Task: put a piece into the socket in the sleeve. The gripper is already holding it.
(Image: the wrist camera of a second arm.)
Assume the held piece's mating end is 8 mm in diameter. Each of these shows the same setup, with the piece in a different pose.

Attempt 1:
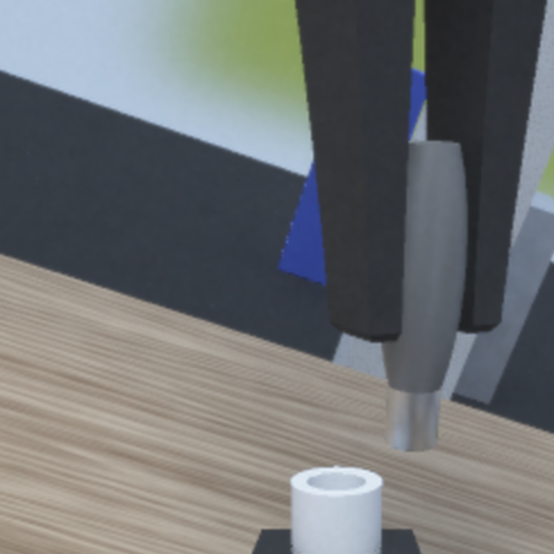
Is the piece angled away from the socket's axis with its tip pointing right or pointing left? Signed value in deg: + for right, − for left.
-3
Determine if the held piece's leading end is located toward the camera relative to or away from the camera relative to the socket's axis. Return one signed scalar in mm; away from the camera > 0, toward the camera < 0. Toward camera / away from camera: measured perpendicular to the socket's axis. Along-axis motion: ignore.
7.3
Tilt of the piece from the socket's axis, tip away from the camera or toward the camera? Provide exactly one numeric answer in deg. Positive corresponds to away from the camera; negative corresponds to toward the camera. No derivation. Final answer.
4

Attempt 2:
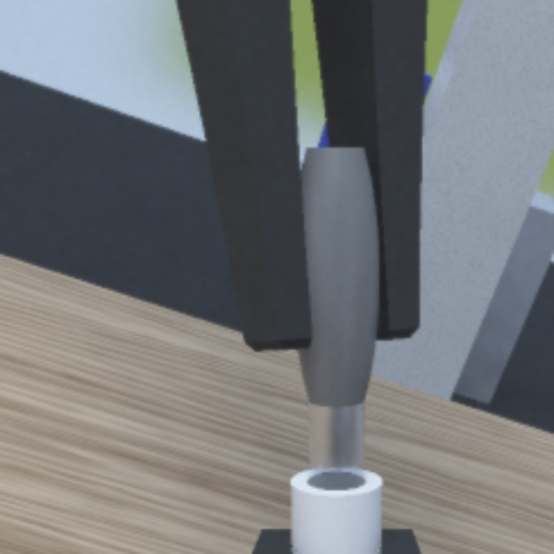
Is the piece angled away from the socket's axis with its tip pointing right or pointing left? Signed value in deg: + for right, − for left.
0
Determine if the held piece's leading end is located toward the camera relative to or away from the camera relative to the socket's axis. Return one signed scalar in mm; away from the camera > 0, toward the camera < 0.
0.1
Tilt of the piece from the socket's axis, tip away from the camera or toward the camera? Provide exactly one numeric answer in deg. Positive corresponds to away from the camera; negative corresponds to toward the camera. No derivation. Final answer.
0

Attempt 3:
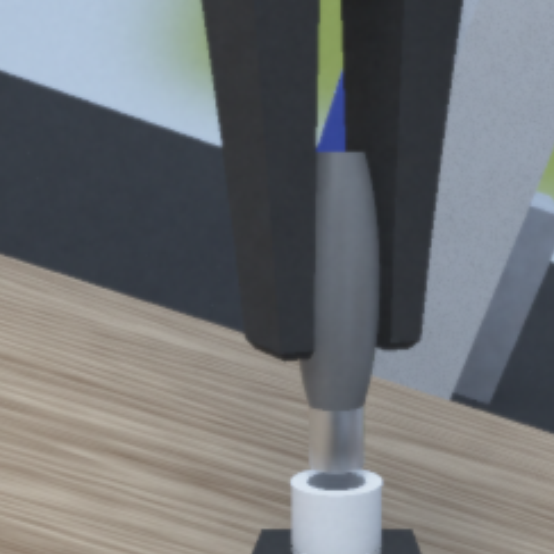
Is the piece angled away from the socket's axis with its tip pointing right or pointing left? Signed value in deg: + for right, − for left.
0
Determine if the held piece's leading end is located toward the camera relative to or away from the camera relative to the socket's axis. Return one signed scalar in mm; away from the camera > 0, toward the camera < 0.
0.0
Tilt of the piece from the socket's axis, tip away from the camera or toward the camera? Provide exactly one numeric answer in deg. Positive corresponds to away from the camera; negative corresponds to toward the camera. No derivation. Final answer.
0
